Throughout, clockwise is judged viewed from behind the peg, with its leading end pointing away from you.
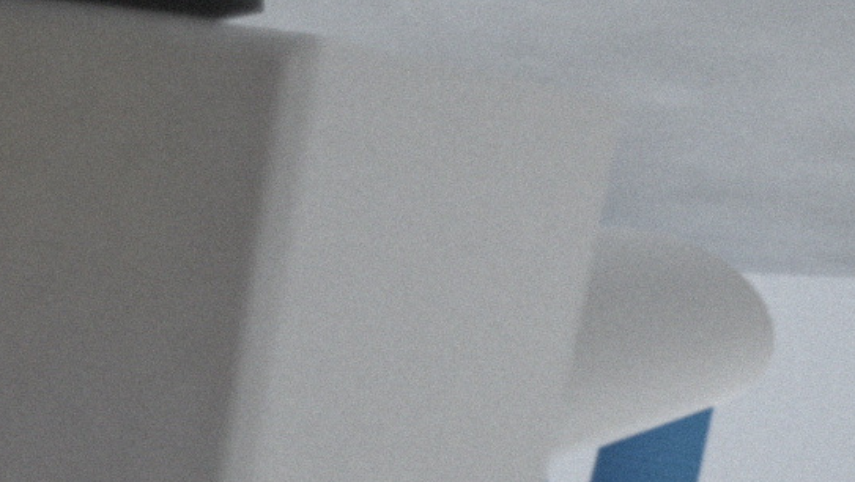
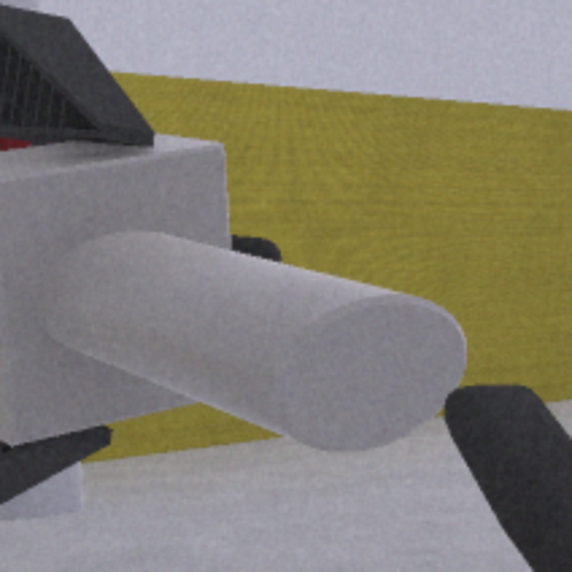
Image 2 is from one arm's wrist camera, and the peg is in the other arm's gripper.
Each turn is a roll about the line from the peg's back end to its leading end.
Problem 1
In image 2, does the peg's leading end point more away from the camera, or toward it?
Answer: Toward
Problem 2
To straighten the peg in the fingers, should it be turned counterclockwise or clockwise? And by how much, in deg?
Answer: Counterclockwise, 16°
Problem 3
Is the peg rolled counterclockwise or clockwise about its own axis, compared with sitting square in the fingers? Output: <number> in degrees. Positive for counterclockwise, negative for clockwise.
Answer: -16
